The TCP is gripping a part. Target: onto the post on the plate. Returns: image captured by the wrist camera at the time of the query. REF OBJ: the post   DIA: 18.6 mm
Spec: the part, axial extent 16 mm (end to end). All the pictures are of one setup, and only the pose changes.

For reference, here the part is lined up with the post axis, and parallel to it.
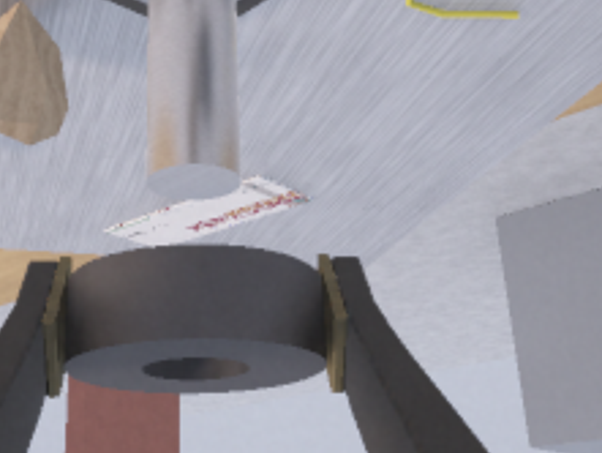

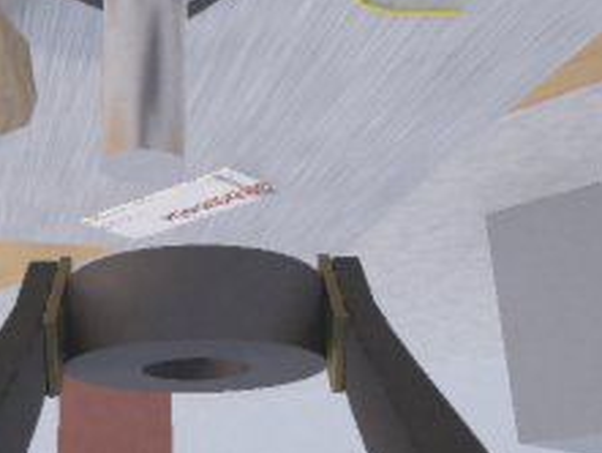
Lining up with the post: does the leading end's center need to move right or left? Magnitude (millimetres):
10 mm left

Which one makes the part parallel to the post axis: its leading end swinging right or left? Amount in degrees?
0°
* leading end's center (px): (194, 284)
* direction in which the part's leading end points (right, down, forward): [-0.02, -0.90, 0.43]

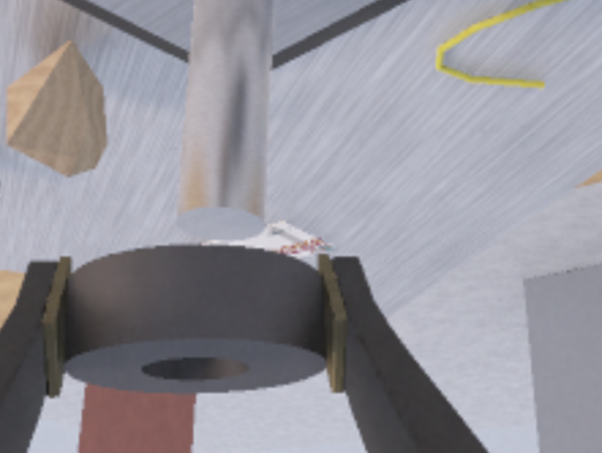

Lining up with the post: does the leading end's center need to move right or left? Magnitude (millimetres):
4 mm right

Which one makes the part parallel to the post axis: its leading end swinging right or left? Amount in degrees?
5° right
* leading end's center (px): (194, 283)
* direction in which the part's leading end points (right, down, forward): [-0.02, -0.90, 0.43]

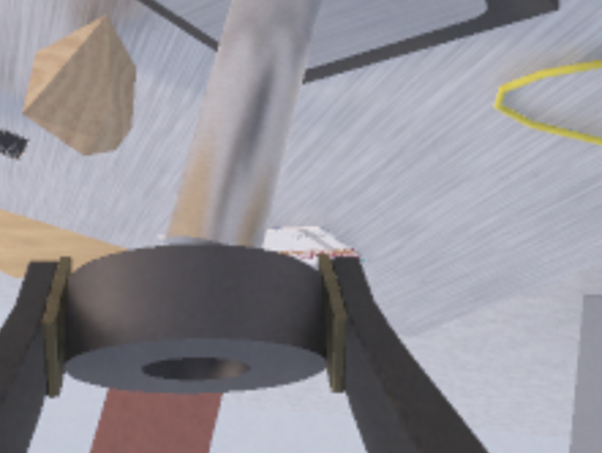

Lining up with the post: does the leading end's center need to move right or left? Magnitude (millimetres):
1 mm right

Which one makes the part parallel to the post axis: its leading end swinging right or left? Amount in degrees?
15° right
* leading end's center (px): (194, 283)
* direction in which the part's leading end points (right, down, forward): [-0.02, -0.90, 0.43]

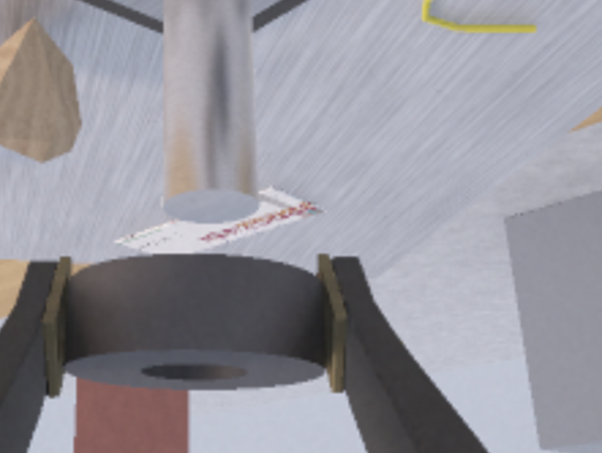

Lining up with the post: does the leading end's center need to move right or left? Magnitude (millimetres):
3 mm right

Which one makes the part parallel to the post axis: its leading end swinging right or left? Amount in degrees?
2° left
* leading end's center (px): (196, 285)
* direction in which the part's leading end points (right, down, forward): [0.01, -0.92, 0.39]

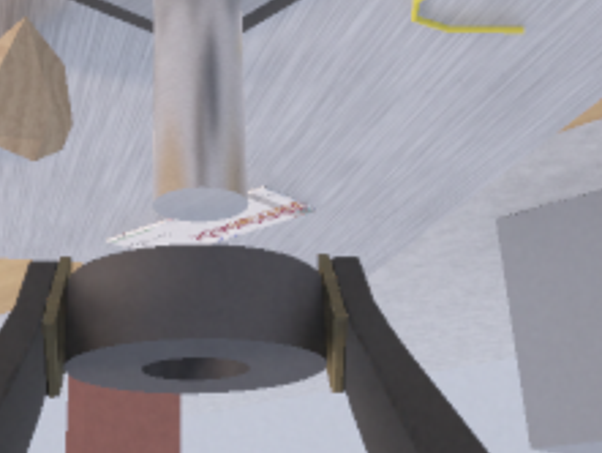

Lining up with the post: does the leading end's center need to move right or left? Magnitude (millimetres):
1 mm right

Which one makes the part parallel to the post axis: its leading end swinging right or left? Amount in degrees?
0°
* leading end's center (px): (194, 283)
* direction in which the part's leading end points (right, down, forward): [-0.02, -0.90, 0.43]

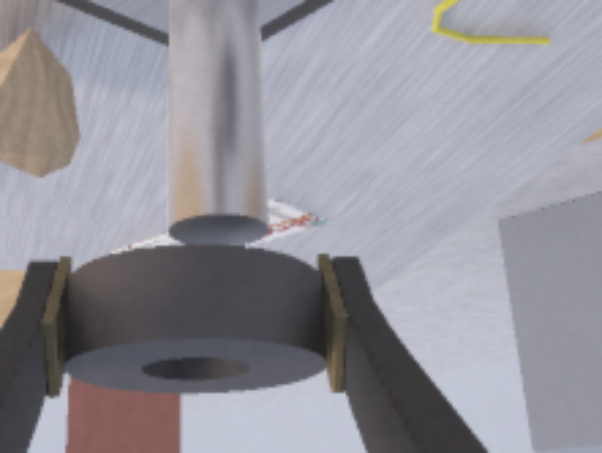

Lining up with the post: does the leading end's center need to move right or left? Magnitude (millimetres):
5 mm right

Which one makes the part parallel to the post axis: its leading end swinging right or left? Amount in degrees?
0°
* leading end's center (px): (194, 283)
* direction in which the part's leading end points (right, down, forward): [-0.02, -0.90, 0.43]

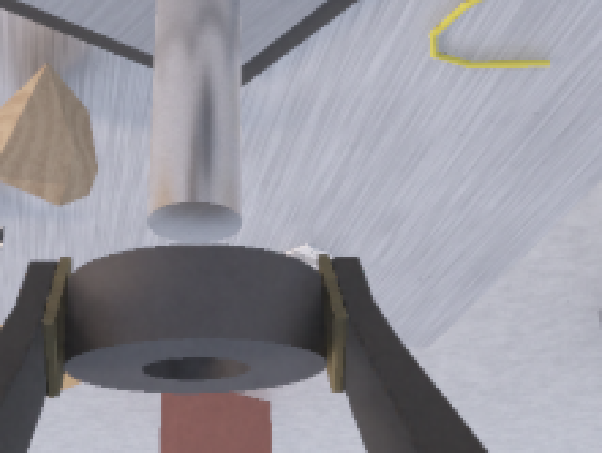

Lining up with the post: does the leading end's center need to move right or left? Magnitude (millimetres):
0 mm

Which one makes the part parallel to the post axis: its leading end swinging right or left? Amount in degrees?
1° right
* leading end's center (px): (194, 283)
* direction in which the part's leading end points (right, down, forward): [-0.02, -0.90, 0.43]
